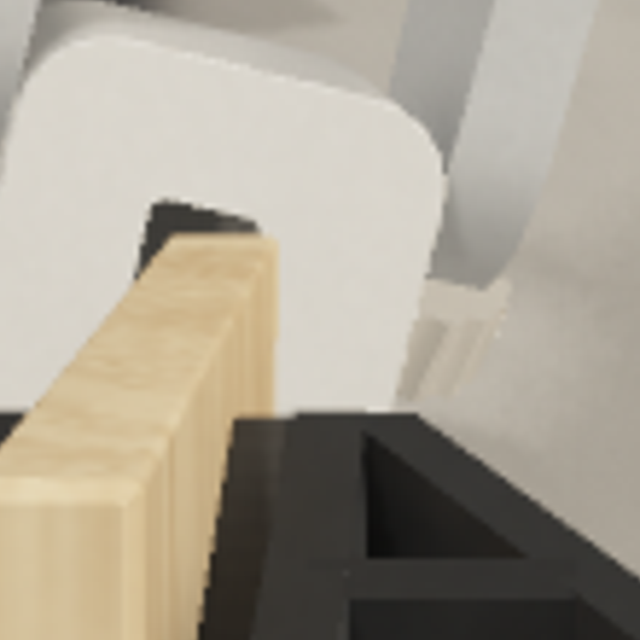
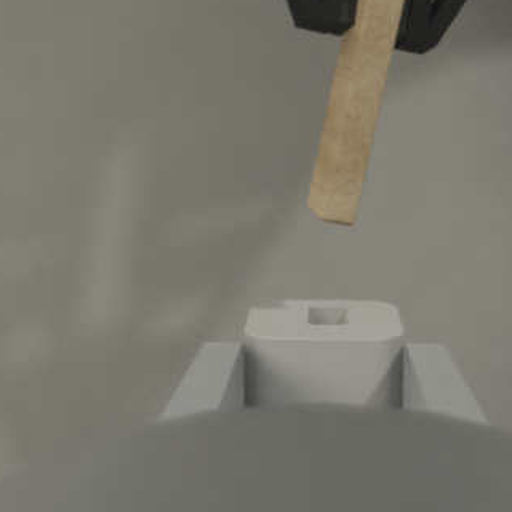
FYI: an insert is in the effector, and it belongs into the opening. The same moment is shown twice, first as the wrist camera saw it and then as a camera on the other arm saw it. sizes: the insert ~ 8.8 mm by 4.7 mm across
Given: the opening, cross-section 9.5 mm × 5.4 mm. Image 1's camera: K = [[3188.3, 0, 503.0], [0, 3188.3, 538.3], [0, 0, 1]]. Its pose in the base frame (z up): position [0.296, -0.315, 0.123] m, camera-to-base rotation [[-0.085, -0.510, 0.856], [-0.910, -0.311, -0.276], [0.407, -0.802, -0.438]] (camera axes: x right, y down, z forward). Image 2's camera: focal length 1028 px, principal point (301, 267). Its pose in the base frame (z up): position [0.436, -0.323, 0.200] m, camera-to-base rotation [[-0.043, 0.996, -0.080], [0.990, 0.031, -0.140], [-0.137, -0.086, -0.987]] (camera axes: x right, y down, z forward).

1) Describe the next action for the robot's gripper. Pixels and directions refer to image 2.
Tilt the insert's back end 12° left, pivoting on its leading end. Turn it 13° clockwise, as seen from its back end. Move the insert 1 mm farther from the camera. Then slide it straight in.
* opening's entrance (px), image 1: (185, 306)
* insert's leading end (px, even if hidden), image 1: (224, 335)
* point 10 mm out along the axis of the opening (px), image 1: (208, 350)
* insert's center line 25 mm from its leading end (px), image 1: (166, 442)
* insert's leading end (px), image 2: (329, 217)
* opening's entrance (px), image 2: (328, 315)
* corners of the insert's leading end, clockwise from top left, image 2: (309, 209), (336, 214), (350, 226), (322, 221)
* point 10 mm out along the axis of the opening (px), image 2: (328, 243)
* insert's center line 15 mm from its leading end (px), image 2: (353, 105)
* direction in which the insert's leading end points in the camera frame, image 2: [-0.20, 0.96, 0.21]
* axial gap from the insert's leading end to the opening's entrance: 14 mm
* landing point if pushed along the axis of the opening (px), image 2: (328, 318)
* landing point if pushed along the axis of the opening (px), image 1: (191, 276)
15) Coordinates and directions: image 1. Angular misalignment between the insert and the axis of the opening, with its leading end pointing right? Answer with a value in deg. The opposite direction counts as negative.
11
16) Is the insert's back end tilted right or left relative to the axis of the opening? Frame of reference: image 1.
left
